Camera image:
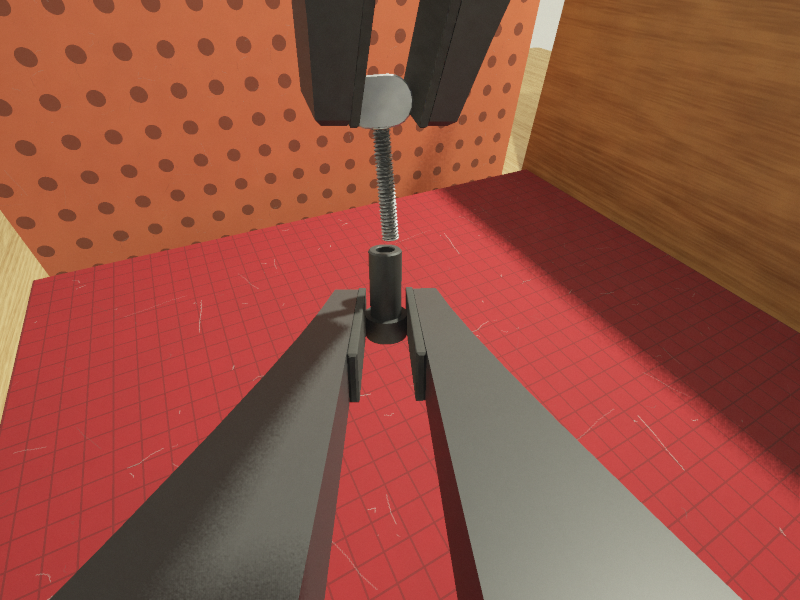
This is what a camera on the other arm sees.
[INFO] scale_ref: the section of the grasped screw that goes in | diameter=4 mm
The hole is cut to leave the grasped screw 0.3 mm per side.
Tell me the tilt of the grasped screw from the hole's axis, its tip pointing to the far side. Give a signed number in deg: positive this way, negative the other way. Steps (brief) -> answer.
If it were straight, the grasped screw would be seen about 72° from end-on
It's seen about 71° from end-on
Its rear end leans 72 - 71 = 1° to the near side, so its tip points to the far side
=> 1
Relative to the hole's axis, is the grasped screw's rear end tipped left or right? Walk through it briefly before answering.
Tip at [390, 238]
30 mm back along its center line: [378, 92]
If it were straight, that would be at [388, 92]
The difference has a component of 10.7 px left
At about 5.09 px/mm, that's 10.7 / 5.09 = 2.1 mm
Its rear end leans asin(2.1 / 30) = 4° that way, so its tip points right
=> left
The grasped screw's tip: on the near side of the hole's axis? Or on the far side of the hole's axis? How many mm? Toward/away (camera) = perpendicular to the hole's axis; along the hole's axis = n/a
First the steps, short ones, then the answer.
Tip at [390, 238], hole at [385, 249]
Gap along the axis ≈ 3.7 mm
Pushed straight in, it lands at [390, 253]
Its miss has a component of 4.7 px to the near side
Scale that way ≈ 1.42 px/mm
Offset = 4.7 / 1.42 = 3.3 mm
=> 3.3 mm to the near side
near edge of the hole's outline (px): [384, 252]
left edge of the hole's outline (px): [375, 249]
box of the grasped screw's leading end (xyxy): [382, 235, 398, 241]
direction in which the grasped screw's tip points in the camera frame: [0.07, 0.88, 0.47]
